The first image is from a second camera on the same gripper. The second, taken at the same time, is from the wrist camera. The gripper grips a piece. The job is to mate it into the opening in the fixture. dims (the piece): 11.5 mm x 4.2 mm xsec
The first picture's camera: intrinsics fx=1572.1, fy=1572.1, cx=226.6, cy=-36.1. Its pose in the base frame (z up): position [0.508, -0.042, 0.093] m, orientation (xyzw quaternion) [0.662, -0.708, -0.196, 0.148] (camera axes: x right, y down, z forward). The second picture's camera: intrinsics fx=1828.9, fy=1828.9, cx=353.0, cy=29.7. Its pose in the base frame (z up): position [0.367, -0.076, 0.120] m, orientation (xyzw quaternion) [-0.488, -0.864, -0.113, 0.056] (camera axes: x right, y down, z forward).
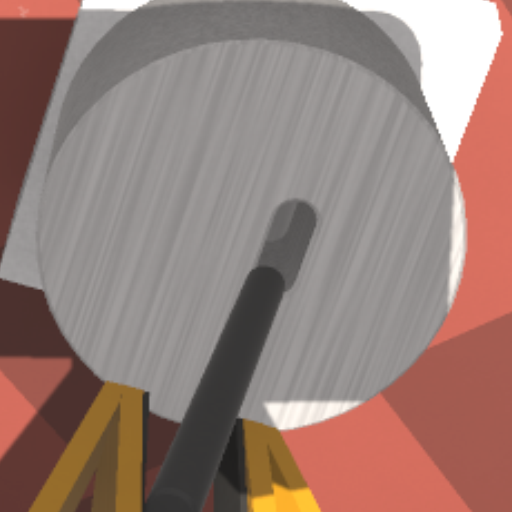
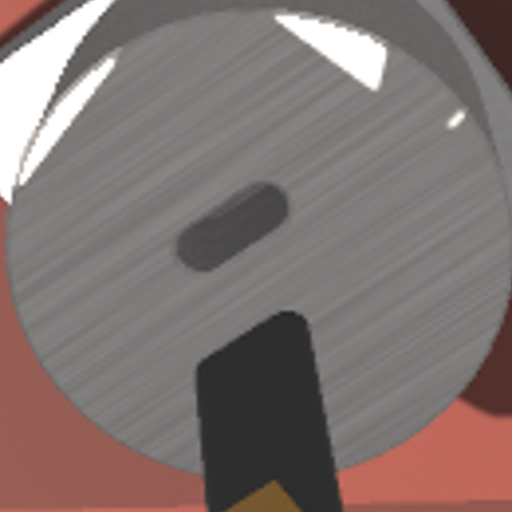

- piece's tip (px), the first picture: [254, 314]
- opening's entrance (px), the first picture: [285, 250]
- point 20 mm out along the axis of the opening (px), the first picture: [296, 336]
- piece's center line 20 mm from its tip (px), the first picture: [218, 401]
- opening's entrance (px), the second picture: [232, 230]
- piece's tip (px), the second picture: [251, 349]
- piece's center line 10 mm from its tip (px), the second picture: [261, 422]
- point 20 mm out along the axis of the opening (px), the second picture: [221, 318]
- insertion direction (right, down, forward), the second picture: [-0.02, -0.27, 0.96]
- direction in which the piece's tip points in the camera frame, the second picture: [-0.13, -0.45, 0.88]
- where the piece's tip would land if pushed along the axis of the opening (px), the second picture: [258, 267]
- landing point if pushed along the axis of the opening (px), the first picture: [248, 237]
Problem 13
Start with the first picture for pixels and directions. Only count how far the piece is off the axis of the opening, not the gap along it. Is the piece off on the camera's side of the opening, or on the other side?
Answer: the camera's side
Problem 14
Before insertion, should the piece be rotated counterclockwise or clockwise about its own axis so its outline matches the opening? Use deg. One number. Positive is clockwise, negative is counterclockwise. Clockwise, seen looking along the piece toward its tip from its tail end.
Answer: 0
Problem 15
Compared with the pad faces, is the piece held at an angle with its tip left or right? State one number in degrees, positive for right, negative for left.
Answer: 13
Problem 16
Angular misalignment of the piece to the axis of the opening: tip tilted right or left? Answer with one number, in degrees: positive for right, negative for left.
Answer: 11
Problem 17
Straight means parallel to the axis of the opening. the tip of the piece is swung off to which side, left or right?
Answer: right
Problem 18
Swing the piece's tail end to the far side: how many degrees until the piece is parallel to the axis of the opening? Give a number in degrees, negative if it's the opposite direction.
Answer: 6
